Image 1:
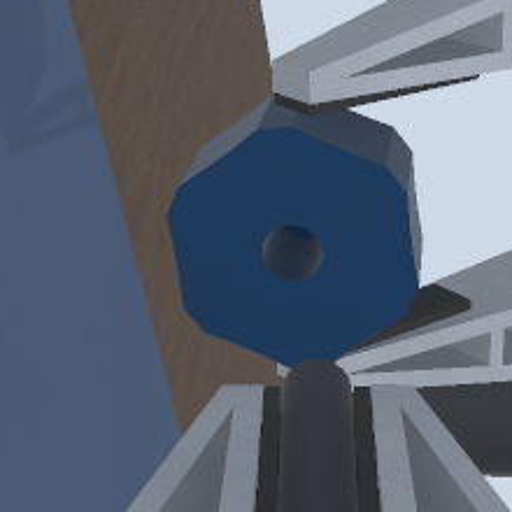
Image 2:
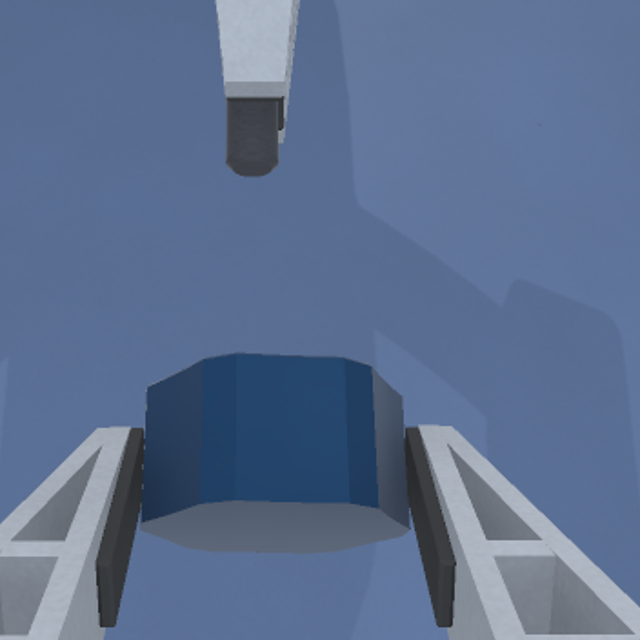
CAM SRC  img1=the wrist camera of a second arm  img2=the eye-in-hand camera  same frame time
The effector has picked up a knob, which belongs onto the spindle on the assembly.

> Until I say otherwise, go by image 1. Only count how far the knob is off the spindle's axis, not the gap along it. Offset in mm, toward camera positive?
2.5 mm

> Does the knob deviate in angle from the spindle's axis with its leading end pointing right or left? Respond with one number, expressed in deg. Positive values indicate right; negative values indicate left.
-6

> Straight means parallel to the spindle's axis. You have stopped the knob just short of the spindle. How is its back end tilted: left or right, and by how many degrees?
Right, 6°

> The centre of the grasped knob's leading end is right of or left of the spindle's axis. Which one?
left

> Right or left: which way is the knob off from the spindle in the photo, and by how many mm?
Left, 2.9 mm
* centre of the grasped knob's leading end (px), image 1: [292, 253]
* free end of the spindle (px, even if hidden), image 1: [317, 385]
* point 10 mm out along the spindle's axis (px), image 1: [316, 341]
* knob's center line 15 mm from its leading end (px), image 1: [306, 209]
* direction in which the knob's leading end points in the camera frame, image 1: [-0.11, 0.33, -0.94]
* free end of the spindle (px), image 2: [252, 169]
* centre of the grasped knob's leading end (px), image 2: [274, 394]
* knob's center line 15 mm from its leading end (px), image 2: [274, 520]
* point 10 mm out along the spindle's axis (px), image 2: [252, 243]
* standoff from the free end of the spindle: 28.5 mm
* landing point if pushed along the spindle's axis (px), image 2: [272, 178]
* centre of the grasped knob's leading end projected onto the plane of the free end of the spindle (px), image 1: [288, 362]
